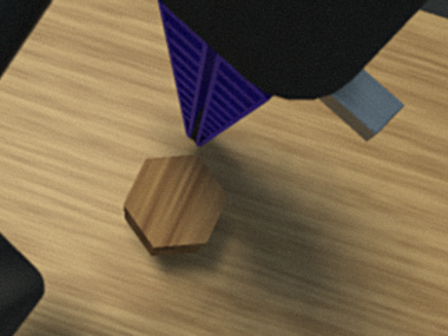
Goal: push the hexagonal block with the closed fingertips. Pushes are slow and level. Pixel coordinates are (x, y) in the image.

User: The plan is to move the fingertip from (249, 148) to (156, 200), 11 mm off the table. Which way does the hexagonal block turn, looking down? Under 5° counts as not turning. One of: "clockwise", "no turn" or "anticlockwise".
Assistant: anticlockwise

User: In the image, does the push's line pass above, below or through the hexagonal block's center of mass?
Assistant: Above it

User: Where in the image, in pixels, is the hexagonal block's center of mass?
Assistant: (172, 208)

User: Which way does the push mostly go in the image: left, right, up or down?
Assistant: left
